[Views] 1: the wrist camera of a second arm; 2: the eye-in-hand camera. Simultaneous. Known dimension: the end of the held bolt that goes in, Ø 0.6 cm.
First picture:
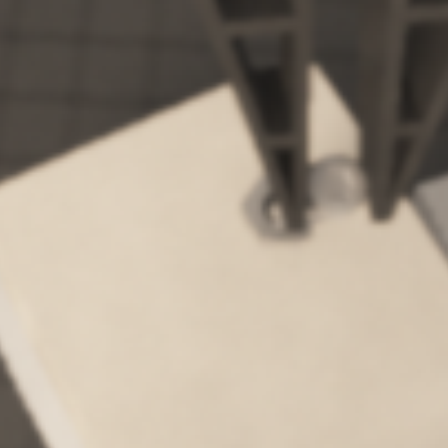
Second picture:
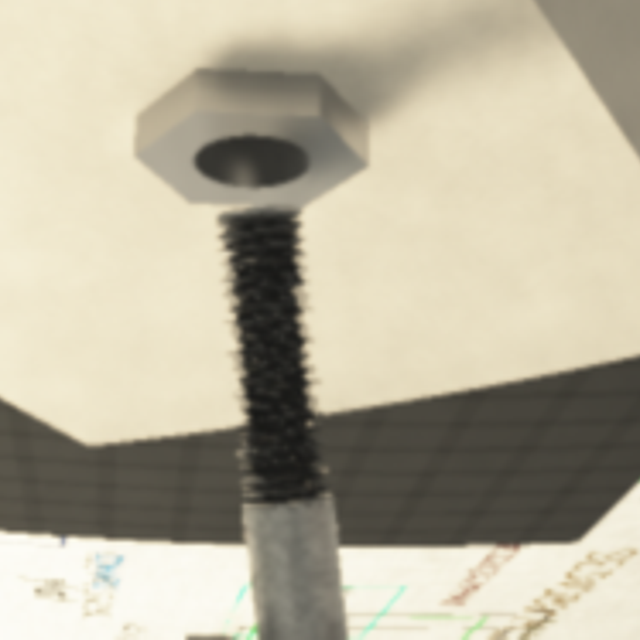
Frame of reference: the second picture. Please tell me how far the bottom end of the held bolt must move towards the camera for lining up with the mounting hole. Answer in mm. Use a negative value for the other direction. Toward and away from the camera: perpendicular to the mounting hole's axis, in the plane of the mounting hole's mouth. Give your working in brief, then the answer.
The second picture: leading end at (258,211), mounting hole at (252,162)
The first picture: leading end at (287,212), mounting hole at (283,206)
Let g be the gap along the axis, d the offset away from the second picture's camera, and s the offset to the right in the second picture
s ≈ 0.4 mm
In the second picture it looks 3.2 mm out along the axis: 0.89 g + 0.46 d = 3.2
In the first picture it looks -0.7 mm out along the axis: 0.46 g - 0.87 d + 0.2 s = -0.7
Solving: g = 2.5 mm, d = 2.2 mm
Answer: 2.2
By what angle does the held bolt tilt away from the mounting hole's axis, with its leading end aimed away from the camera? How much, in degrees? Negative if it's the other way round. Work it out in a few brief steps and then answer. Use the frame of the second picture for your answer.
If it were straight, the held bolt would be seen about 64° from end-on
It's seen about 85° from end-on
Its back end leans 85 - 64 = 21° away from the camera, so its leading end points towards the camera
Answer: -21
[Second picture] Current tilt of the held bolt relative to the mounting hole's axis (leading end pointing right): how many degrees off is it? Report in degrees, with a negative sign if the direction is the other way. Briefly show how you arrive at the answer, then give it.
Leading end at (258,211)
20 mm back along its center line: (288,511)
If it were straight, that would be at (261,501)
The difference has a component of 28.6 px right
At about 16.38 px/mm, that's 28.6 / 16.38 = 1.7 mm
Its back end leans asin(1.7 / 20) = 5° that way, so its leading end points left
Answer: -5
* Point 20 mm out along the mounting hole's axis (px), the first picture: (294,151)
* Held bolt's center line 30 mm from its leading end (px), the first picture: (326,190)
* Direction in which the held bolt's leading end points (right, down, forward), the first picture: [-0.12, 0.06, 0.99]
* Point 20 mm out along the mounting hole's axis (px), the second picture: (252,453)
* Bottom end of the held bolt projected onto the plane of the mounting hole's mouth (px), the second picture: (258,178)
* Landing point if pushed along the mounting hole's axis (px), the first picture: (286,218)
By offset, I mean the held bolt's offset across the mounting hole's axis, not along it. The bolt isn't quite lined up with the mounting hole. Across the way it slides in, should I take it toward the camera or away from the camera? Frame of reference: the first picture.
away
